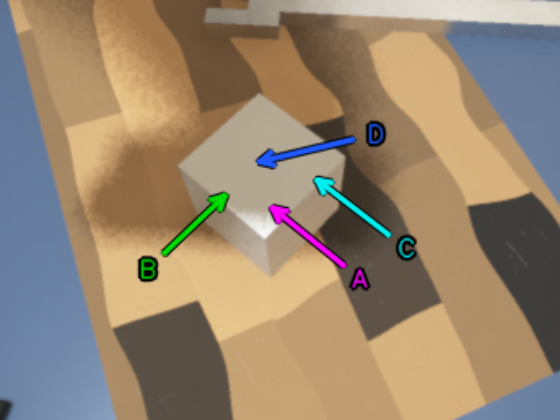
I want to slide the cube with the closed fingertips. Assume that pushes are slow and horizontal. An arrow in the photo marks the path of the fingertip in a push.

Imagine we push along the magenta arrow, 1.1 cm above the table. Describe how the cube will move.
It slides along with almost no turn.
